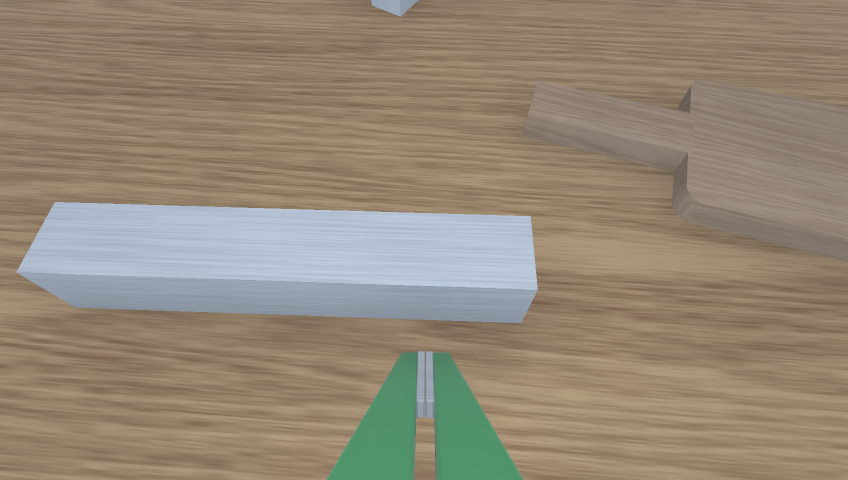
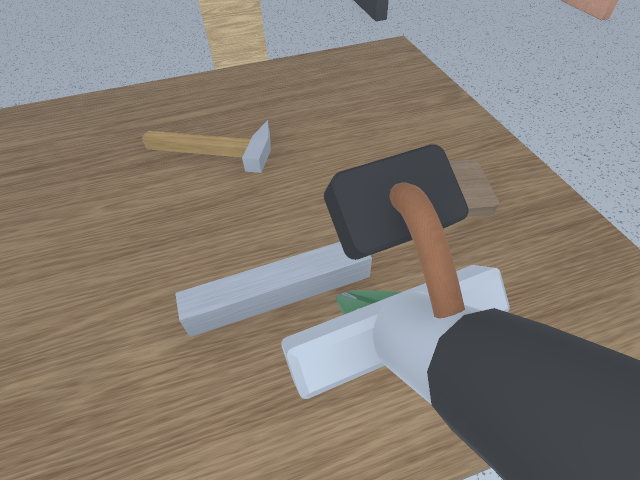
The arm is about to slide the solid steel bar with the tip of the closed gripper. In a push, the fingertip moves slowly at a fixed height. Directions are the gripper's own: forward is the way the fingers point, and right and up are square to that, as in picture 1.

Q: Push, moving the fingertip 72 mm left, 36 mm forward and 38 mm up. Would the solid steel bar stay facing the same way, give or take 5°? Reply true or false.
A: true
